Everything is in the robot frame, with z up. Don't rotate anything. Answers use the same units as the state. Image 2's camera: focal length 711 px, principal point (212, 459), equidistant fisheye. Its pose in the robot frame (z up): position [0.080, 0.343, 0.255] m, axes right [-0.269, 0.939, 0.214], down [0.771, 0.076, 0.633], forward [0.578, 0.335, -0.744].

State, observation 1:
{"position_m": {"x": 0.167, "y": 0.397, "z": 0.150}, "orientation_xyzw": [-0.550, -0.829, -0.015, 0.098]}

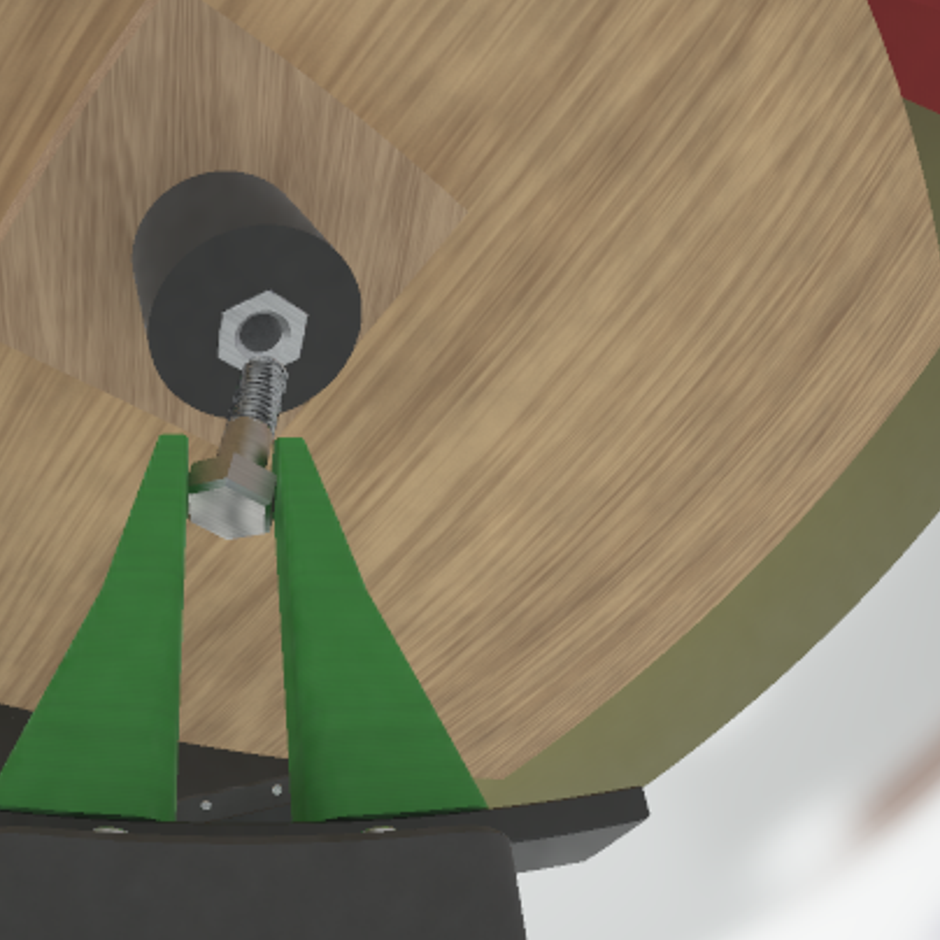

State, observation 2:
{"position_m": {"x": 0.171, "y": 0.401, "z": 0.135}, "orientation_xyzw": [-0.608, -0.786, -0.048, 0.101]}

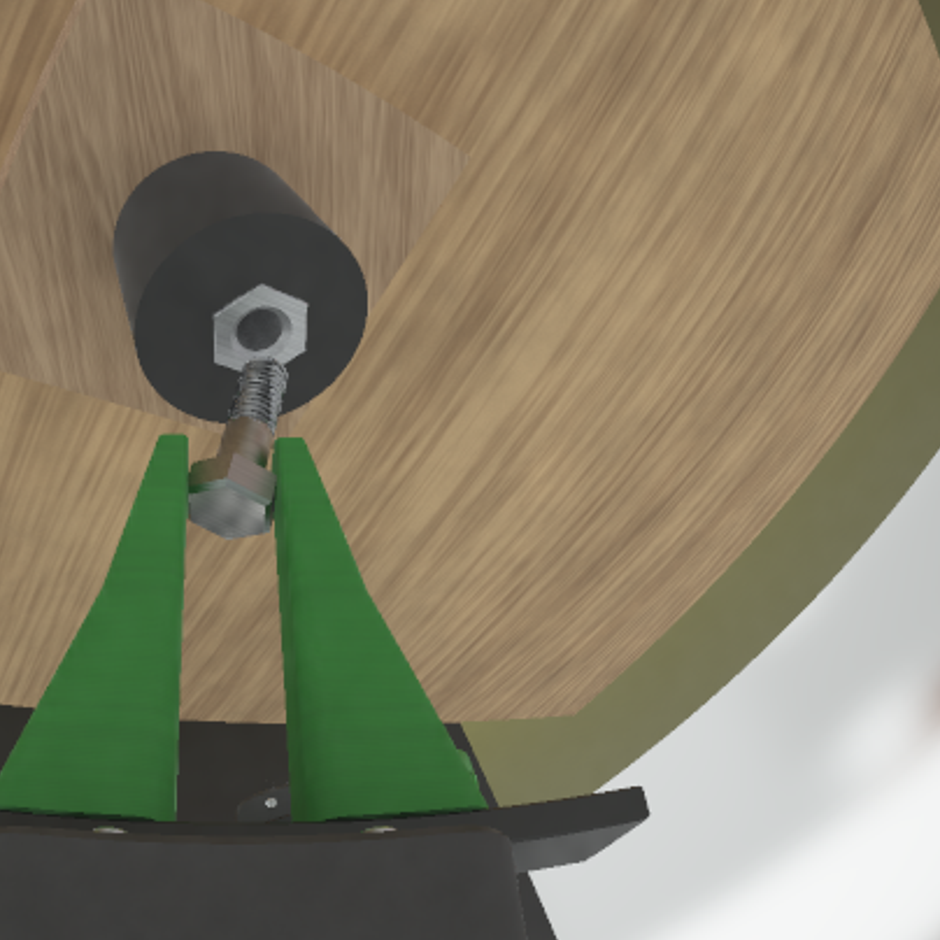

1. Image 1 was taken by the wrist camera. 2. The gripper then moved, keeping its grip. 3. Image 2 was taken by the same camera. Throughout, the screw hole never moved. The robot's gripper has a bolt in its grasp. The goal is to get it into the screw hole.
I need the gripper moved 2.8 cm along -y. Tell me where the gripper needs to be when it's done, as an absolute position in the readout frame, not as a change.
{"x": 0.171, "y": 0.373, "z": 0.135}
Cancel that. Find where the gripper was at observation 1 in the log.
{"x": 0.167, "y": 0.397, "z": 0.150}
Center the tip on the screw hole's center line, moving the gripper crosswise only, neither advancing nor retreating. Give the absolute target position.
{"x": 0.165, "y": 0.400, "z": 0.135}
